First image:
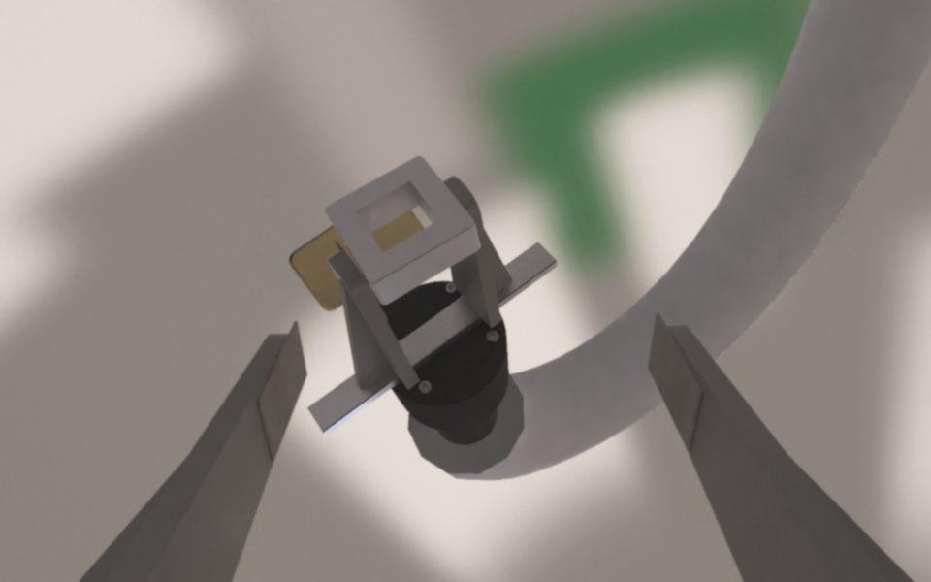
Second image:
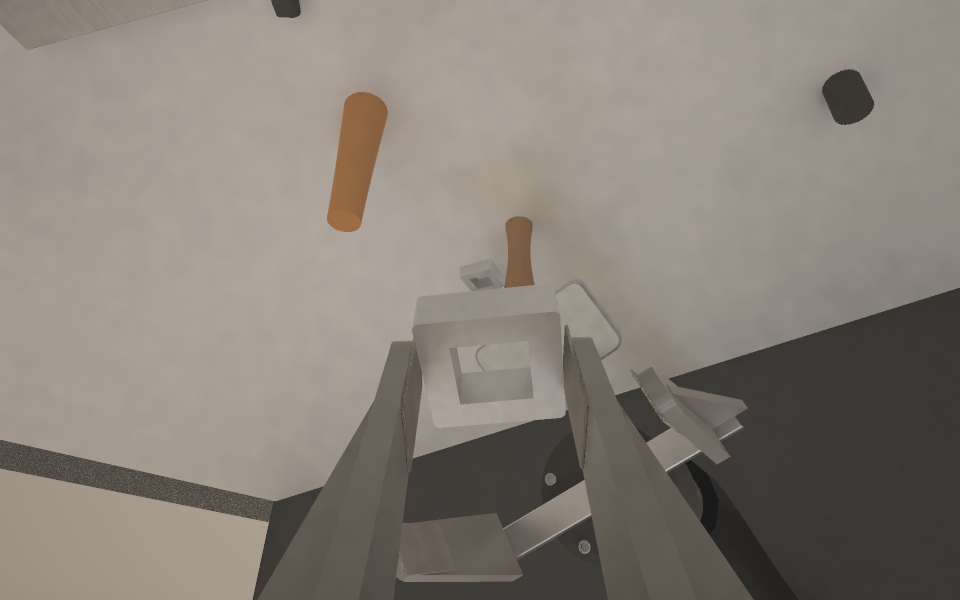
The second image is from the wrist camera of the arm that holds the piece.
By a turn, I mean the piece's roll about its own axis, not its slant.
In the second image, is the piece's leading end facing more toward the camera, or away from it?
Away
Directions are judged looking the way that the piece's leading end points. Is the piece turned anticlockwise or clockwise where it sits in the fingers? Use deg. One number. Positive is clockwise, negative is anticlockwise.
-6
